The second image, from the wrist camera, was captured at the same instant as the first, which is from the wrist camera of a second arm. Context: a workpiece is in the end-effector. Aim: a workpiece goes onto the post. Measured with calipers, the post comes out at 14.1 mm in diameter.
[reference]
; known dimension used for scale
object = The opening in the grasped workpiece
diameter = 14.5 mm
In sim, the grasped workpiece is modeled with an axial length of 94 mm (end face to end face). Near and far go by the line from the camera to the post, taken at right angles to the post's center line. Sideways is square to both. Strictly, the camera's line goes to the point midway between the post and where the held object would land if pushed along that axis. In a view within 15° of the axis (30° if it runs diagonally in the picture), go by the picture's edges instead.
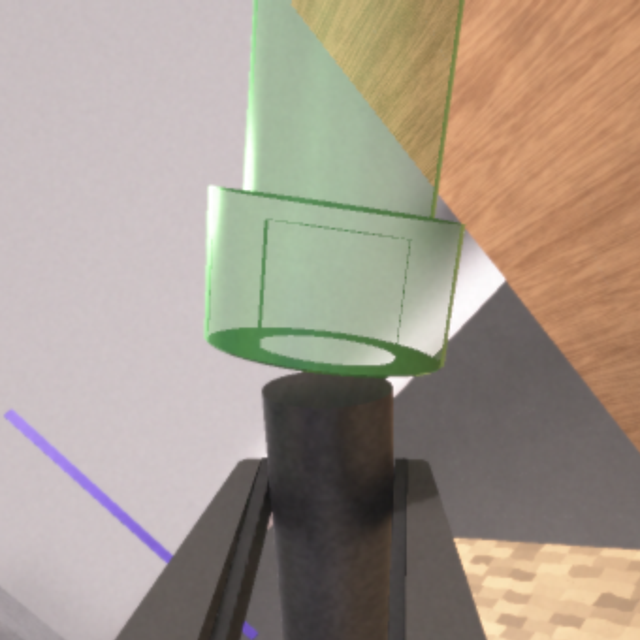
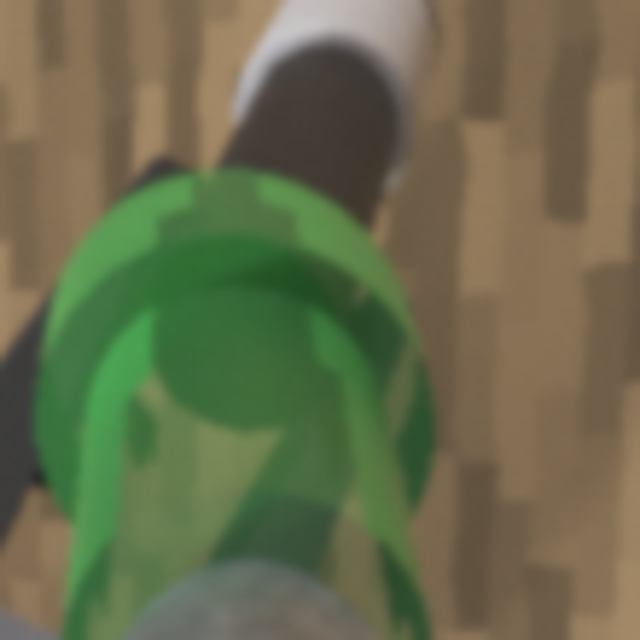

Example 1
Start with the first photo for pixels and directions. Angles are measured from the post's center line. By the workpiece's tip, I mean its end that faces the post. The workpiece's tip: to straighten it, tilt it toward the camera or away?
Away, by 3.0°.

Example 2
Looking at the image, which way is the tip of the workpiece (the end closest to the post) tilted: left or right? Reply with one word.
left

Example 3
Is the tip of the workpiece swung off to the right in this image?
No.

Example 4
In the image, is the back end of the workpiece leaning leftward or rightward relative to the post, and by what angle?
Rightward, 7.8°
